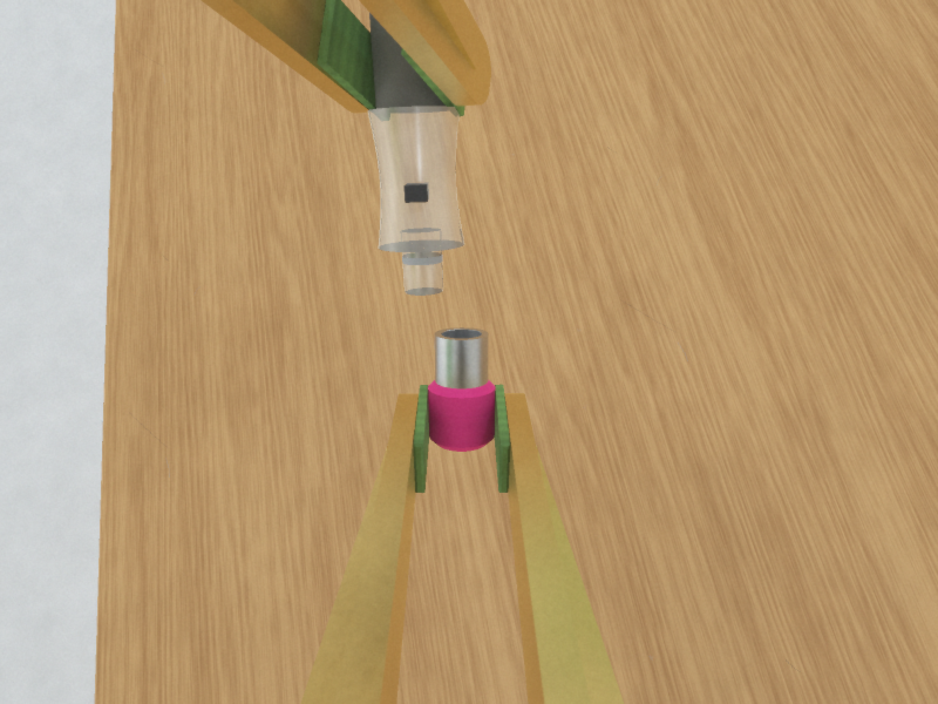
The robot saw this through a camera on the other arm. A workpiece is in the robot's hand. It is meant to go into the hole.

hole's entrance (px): (461, 333)
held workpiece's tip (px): (424, 291)
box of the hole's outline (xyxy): [441, 329, 481, 338]
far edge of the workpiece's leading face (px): (424, 287)
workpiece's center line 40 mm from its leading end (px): (412, 75)
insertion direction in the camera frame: [0.00, 0.97, 0.26]
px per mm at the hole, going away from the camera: 1.1
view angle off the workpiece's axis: 78°
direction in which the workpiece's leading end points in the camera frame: [0.03, 0.95, 0.31]
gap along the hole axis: 9.1 mm
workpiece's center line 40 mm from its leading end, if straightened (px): (420, 76)
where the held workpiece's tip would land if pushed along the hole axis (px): (425, 335)

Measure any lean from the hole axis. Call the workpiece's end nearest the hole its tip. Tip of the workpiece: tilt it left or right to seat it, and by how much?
Left by 2°

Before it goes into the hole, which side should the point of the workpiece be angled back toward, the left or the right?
It should be angled back toward the left.

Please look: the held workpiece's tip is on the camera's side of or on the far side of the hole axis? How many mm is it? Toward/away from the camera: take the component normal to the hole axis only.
camera's side, 1.1 mm

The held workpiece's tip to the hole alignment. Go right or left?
right

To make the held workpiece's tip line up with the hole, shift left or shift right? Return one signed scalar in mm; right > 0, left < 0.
7.6

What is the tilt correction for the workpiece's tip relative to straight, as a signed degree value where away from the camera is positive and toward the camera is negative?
-3°

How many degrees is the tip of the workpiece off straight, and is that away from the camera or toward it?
3°, away from the camera
